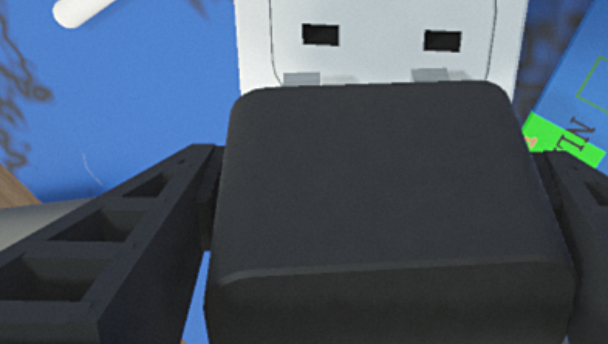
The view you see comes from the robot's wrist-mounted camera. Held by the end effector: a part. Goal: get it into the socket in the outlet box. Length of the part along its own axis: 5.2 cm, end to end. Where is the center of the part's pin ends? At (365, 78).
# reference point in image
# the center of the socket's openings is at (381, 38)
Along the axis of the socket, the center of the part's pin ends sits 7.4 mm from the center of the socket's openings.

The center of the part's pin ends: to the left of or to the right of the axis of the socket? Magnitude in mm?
2.3 mm left
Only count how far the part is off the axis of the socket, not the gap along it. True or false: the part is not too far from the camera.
False
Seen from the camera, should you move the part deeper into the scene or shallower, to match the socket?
Shallower
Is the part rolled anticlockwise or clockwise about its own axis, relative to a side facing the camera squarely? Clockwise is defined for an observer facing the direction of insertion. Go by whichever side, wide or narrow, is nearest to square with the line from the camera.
clockwise
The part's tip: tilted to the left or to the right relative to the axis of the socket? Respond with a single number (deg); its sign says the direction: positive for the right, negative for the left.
-7
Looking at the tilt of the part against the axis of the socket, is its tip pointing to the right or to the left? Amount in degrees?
7° left
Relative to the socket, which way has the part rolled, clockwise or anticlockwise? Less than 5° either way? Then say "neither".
neither
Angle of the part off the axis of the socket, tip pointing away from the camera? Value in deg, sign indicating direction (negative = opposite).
0
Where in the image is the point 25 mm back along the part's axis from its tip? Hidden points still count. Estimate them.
(376, 173)
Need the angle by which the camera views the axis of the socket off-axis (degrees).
31
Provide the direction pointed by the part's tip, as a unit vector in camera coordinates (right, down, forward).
[-0.09, -0.54, 0.84]
